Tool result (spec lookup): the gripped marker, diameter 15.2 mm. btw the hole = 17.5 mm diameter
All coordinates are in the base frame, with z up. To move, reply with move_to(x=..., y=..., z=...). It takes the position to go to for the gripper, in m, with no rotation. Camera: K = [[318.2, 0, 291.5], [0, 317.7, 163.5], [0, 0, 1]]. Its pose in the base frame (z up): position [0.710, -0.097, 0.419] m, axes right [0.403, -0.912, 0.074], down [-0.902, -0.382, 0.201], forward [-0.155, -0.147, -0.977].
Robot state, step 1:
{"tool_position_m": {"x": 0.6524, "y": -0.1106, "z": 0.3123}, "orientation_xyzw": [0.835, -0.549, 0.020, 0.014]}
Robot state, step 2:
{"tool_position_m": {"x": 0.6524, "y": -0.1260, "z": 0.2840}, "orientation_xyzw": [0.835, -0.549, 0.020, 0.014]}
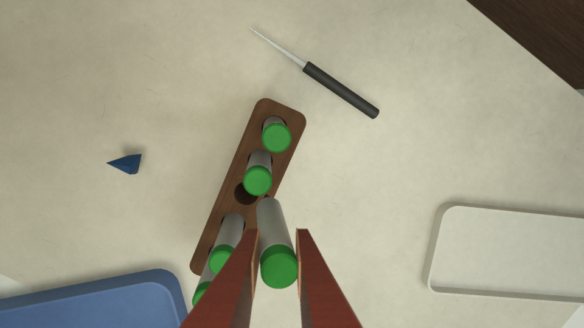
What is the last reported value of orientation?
[0.835, -0.549, 0.020, 0.014]
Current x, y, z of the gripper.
{"x": 0.6524, "y": -0.1260, "z": 0.2840}
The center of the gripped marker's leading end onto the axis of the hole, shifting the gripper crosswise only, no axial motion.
move_to(x=0.6466, y=-0.1132, z=0.2840)
